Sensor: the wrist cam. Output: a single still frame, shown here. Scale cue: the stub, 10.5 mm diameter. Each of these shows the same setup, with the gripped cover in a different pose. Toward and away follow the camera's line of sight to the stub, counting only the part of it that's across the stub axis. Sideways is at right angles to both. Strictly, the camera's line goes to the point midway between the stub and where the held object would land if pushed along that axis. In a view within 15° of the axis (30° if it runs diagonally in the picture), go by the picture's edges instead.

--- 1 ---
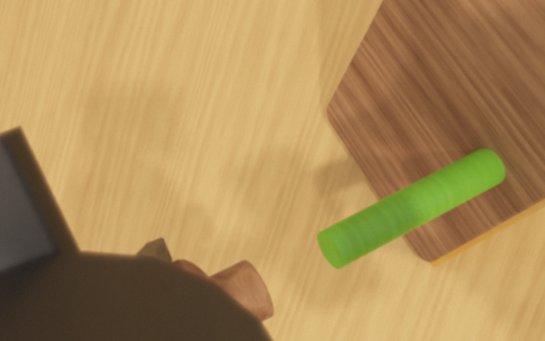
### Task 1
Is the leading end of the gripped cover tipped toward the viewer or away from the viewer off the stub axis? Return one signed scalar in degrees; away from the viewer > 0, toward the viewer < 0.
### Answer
0

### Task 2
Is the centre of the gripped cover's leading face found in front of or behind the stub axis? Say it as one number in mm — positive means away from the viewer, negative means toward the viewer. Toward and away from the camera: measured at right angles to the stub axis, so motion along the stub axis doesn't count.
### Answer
0

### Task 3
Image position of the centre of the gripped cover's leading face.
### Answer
[258, 287]

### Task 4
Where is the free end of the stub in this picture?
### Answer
[329, 250]

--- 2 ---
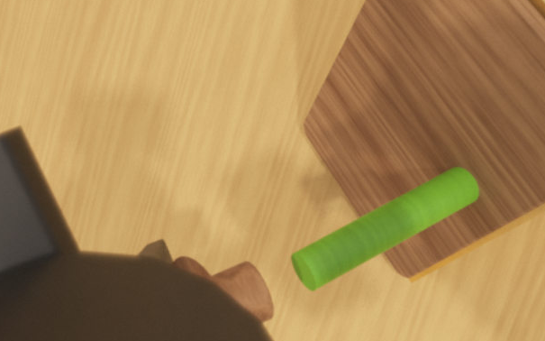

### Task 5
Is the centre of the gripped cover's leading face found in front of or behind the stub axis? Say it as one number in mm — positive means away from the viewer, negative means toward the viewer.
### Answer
1

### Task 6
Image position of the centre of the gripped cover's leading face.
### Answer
[258, 289]

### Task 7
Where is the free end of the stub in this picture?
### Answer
[303, 272]

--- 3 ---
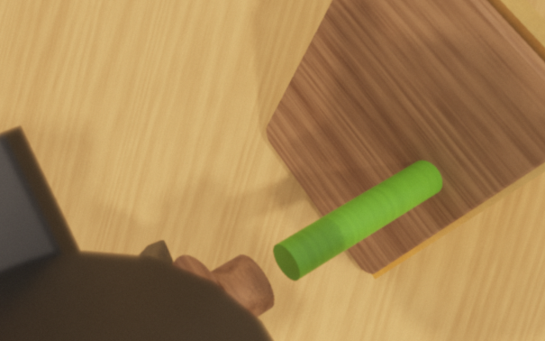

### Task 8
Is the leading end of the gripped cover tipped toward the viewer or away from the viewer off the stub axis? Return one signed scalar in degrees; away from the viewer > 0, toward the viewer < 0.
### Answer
0

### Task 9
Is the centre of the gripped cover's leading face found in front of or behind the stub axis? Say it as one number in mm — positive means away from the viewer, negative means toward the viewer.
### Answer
0

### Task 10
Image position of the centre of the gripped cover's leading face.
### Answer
[255, 280]

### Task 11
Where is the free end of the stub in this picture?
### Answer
[286, 262]
